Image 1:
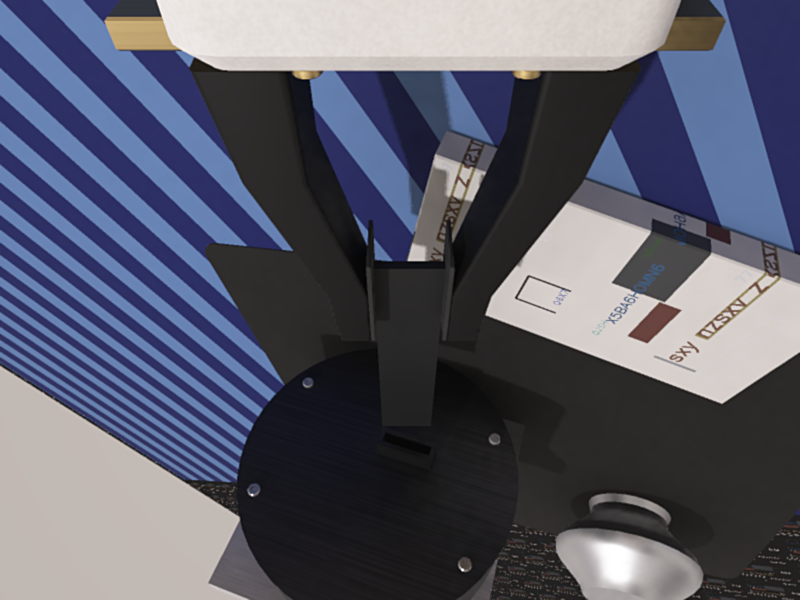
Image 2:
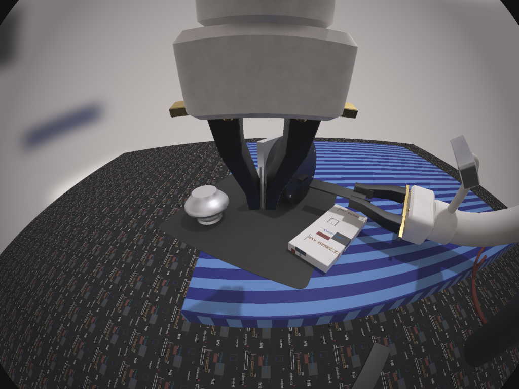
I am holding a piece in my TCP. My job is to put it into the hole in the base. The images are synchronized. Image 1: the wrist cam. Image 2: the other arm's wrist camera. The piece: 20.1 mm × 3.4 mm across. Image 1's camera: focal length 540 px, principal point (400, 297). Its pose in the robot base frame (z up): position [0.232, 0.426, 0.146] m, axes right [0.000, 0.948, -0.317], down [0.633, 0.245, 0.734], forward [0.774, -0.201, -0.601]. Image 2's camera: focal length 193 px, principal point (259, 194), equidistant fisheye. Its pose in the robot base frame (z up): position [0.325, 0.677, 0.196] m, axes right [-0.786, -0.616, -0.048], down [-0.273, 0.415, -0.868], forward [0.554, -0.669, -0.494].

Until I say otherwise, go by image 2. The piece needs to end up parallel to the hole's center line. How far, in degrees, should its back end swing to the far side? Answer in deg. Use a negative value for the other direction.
0
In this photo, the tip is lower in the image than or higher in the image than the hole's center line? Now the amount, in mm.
2.8 mm lower
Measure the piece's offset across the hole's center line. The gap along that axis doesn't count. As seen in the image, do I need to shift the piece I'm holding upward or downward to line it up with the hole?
upward
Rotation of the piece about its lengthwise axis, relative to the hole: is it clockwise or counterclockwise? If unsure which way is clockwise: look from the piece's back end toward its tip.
counterclockwise
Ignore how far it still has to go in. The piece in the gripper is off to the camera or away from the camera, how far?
Away from the camera, 3.3 mm.
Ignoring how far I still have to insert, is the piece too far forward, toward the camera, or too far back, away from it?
It's too far back.
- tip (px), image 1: (406, 422)
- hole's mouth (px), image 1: (407, 443)
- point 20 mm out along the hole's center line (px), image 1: (407, 422)
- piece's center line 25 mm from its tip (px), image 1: (407, 392)
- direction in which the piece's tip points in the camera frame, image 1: [0.00, 0.63, 0.77]
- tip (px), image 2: (311, 183)
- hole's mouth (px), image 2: (305, 179)
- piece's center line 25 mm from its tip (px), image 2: (324, 186)
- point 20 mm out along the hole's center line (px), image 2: (315, 182)
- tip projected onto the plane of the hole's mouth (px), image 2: (305, 181)
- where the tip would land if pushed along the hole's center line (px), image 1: (406, 434)
